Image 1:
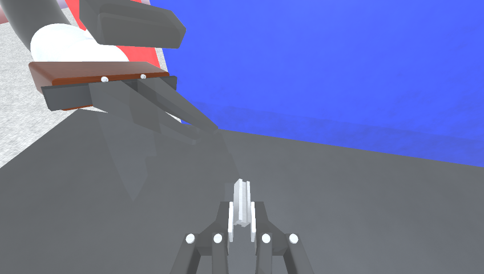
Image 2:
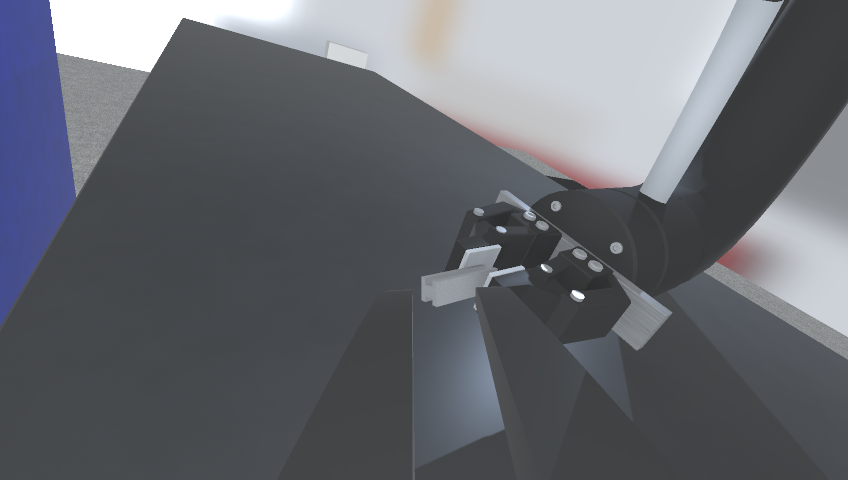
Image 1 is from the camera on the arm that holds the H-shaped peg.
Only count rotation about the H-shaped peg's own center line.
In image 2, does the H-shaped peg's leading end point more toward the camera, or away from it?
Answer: Toward

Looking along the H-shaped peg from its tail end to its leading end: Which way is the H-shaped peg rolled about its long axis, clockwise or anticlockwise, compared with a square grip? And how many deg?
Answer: Clockwise, 28 deg

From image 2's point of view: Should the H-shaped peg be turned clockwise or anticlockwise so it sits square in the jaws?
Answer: Clockwise

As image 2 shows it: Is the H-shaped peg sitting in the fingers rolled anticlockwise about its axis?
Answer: Yes
